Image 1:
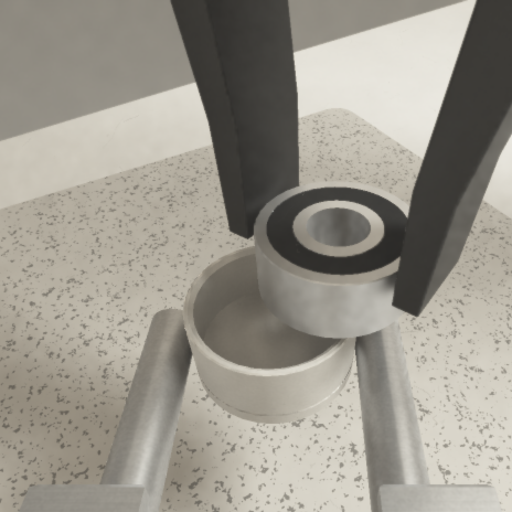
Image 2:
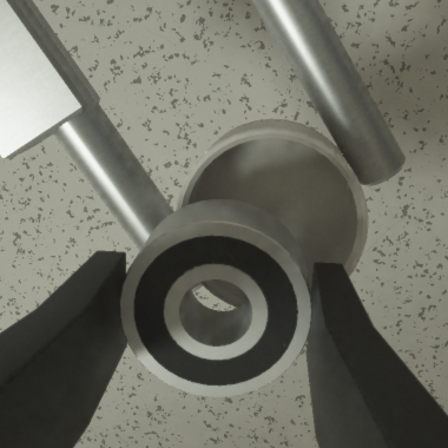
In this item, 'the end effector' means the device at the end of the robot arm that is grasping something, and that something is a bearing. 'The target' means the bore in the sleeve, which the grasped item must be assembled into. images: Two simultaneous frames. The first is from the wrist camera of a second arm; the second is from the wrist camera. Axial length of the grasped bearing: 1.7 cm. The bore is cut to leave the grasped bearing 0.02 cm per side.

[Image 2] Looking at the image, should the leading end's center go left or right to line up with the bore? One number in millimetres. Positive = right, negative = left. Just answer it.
8.8
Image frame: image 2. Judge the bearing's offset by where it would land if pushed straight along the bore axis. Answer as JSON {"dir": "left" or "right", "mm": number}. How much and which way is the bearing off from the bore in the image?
{"dir": "left", "mm": 8.8}
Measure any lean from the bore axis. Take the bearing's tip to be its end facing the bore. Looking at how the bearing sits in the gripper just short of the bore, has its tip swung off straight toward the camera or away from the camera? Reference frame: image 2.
Its tip has swung 2° toward the camera.
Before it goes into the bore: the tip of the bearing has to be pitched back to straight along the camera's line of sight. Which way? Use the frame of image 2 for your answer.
Away from the lens
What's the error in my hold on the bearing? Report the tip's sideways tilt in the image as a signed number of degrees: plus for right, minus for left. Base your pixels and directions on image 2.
-2°
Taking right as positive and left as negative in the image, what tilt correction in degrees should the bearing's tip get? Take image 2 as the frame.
2°
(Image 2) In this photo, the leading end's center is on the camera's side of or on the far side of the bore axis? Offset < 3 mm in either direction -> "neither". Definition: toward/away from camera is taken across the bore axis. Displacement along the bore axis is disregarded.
Far side
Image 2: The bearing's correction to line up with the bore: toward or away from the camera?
Toward
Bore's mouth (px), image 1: [271, 300]
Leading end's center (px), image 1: [335, 279]
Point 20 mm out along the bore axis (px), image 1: [267, 243]
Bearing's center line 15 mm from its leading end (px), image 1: [338, 234]
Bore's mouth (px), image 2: [271, 225]
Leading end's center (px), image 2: [222, 281]
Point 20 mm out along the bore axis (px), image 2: [269, 251]
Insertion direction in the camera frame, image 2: [0.02, -0.25, 0.97]
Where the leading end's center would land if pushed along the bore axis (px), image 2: [223, 277]
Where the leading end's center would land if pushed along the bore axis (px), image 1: [334, 286]
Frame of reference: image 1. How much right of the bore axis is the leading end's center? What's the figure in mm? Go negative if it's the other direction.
16.8
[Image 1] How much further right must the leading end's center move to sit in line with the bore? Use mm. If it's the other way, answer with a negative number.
-16.8
